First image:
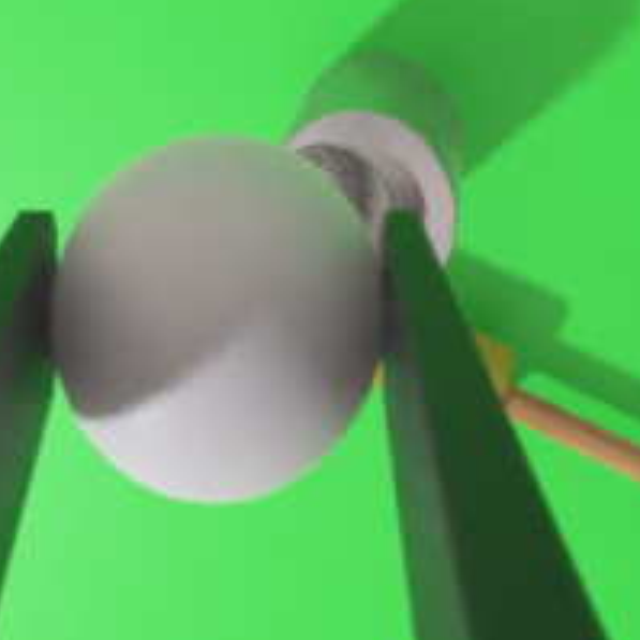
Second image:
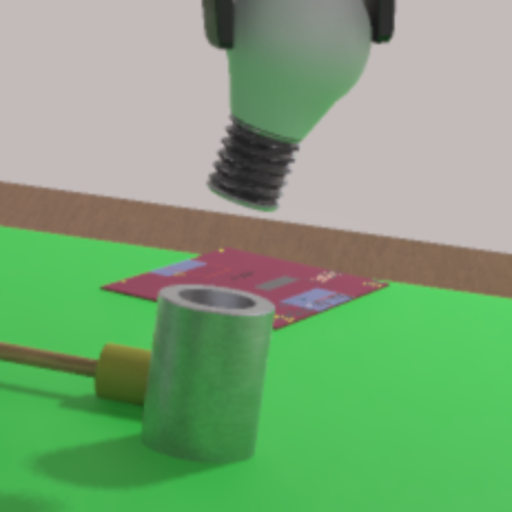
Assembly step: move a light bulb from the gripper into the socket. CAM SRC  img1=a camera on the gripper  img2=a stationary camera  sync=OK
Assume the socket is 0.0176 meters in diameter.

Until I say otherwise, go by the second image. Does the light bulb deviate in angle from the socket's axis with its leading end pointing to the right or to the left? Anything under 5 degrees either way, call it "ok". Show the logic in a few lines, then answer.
Leading end at (241, 197)
30 mm back along its center line: (288, 66)
If it were straight, that would be at (260, 58)
The difference has a component of 28.3 px to the right
At about 4.74 px/mm, that's 28.3 / 4.74 = 6.0 mm
Its rear end leans asin(6.0 / 30) = 12° that way, so its leading end points to the left
Answer: left
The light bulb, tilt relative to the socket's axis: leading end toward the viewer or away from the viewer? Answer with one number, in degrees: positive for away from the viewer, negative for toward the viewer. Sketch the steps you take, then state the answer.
If it were straight, the light bulb would be seen about 80° from end-on
It's seen about 78° from end-on
Its rear end leans 80 - 78 = 2° toward the viewer, so its leading end points away from the viewer
Answer: 2
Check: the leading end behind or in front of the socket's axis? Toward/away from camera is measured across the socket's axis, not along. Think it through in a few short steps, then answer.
The second image: leading end at (241, 197), socket at (217, 298)
The first image: leading end at (333, 214), socket at (359, 211)
Let g be the gap along the axis, d the offset away from the second image's camera, and s the offset to the right in the second image
s ≈ 2.3 mm
In the second image it looks 22.2 mm out along the axis: 0.98 g + 0.22 d = 22.2
In the first image it looks 1.2 mm out along the axis: 0.33 g + 0.94 d + 0.06 s = 1.2
Solving: g = 24.3 mm, d = -7.4 mm
Answer: in front
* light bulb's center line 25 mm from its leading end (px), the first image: (259, 275)
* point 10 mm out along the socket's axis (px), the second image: (223, 254)
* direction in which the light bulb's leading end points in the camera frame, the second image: [-0.33, 0.89, 0.33]
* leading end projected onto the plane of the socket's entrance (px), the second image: (226, 307)
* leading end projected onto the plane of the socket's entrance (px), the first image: (353, 151)
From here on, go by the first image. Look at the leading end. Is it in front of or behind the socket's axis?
in front
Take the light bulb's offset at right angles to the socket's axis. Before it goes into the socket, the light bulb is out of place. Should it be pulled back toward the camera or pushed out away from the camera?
Pushed out
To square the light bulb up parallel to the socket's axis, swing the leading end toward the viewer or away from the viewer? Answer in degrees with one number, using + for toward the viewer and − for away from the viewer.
1
